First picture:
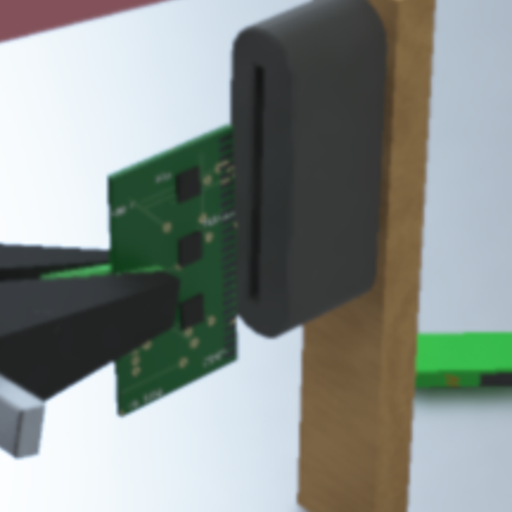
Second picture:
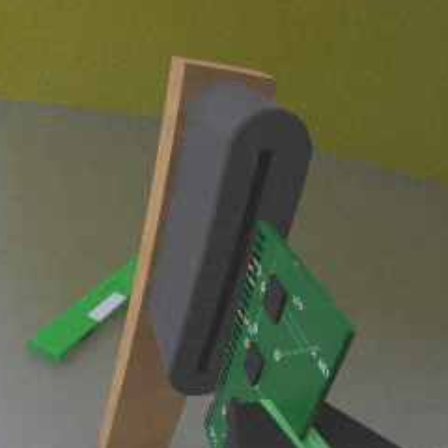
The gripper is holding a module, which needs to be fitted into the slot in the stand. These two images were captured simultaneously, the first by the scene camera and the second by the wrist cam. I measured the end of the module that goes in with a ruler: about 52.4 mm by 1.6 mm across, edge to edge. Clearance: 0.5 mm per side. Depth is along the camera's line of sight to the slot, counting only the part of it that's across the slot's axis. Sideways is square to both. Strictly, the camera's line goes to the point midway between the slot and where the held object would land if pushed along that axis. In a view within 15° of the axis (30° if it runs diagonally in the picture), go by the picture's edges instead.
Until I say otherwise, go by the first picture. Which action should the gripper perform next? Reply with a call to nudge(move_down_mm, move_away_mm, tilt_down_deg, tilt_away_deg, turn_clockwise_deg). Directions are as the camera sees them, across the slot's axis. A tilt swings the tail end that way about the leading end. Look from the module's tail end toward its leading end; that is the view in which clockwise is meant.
nudge(-8.4, -5.9, 0, 1, 4)
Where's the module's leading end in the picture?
[233, 243]
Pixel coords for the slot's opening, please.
[254, 186]
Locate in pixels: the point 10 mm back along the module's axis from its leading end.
[196, 260]
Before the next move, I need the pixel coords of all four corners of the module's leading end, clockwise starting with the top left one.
[228, 126], [233, 128], [238, 357], [233, 354]
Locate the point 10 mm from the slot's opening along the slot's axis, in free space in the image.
[218, 203]
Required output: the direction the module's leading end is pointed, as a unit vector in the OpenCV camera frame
[0.79, -0.27, 0.55]
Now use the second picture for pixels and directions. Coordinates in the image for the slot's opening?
[233, 277]
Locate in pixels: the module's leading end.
[233, 337]
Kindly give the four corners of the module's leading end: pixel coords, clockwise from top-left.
[258, 223], [265, 224], [209, 421], [203, 421]
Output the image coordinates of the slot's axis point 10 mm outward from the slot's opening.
[250, 306]
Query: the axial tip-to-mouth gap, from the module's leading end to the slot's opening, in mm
6
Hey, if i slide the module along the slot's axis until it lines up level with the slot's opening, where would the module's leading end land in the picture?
[224, 318]
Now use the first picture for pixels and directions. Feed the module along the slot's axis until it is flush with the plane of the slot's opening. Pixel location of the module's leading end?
[256, 232]
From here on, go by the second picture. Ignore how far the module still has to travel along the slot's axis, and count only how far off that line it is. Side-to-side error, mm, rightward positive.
-6 mm
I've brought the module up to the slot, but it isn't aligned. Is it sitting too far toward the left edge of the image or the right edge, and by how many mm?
The left edge, 6 mm
